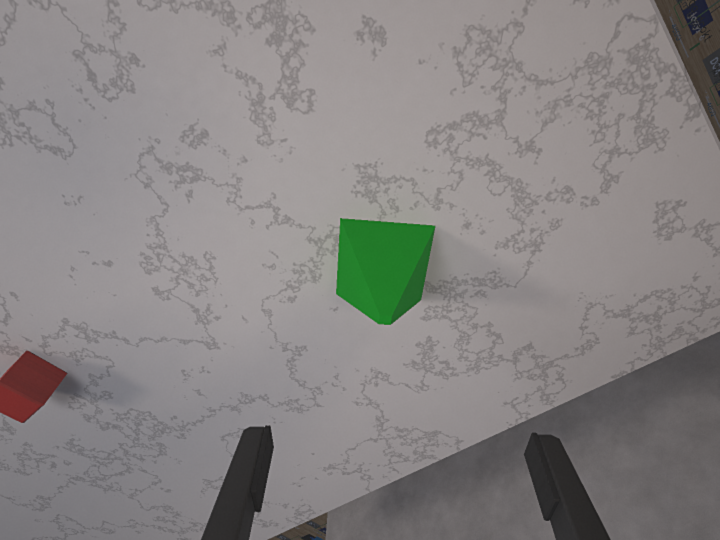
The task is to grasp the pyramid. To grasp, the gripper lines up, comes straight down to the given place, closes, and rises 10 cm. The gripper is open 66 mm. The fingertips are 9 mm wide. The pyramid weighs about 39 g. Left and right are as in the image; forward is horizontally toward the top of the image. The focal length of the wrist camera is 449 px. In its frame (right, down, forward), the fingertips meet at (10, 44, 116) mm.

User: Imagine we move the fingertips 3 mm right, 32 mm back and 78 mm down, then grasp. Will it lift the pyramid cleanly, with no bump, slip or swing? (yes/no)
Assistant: no

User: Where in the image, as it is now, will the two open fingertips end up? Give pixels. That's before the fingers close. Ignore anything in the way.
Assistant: (319, 327) and (468, 330)

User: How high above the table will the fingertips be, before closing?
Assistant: 54 mm
